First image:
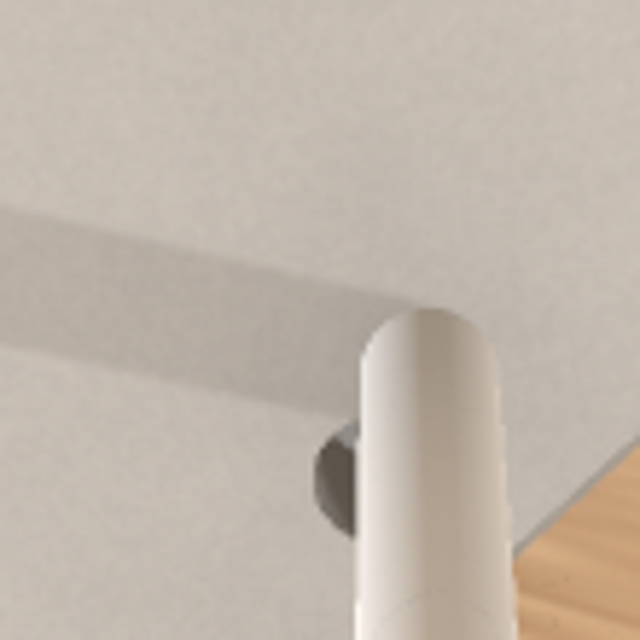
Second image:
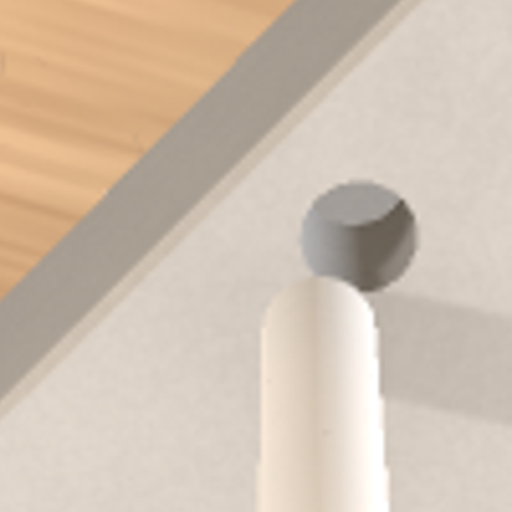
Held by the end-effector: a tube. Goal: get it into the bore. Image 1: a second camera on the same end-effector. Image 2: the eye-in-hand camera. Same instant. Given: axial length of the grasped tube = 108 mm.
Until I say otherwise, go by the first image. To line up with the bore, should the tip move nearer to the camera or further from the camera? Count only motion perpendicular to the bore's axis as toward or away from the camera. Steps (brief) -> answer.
The first image: tip at (429,373), bore at (381,480)
The second image: tip at (318,330), bore at (359,238)
Let g be the gap along the axis, d the offset away from the first image's camera, and s the offset to the right in the first image
s ≈ 3.2 mm
In the first image it looks -7.1 mm out along the axis: 0.39 g + 0.92 d - 0.02 s = -7.1
In the second image it looks 7.0 mm out along the axis: 0.36 g - 0.93 d - 0.07 s = 7.0
Solving: g = 0.1 mm, d = -7.7 mm
Answer: Further
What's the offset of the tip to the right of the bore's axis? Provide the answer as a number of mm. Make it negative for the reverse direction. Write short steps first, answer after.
Tip at (429,373), bore at (381,480)
Gap along the axis ≈ 0.2 mm
Pushed straight in, it lands at (429,372)
Its miss has a component of 47.7 px to the right
Scale that way ≈ 14.89 px/mm
Offset = 47.7 / 14.89 = 3.2 mm
Answer: 3.2
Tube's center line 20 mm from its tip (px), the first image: (432,496)
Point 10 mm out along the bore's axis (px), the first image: (380,541)
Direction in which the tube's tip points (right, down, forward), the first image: [0.02, -0.52, 0.85]
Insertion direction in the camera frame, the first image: [0.03, -0.52, 0.86]
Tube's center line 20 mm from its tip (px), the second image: (321,432)
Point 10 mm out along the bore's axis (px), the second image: (362,285)
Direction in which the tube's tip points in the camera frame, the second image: [0.02, -0.52, 0.85]
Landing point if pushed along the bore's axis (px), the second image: (318,329)
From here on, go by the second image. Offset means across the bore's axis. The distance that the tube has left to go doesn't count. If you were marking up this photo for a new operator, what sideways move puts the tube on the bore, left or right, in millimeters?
Right, 3.6 mm
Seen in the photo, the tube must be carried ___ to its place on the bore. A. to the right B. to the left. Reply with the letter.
A
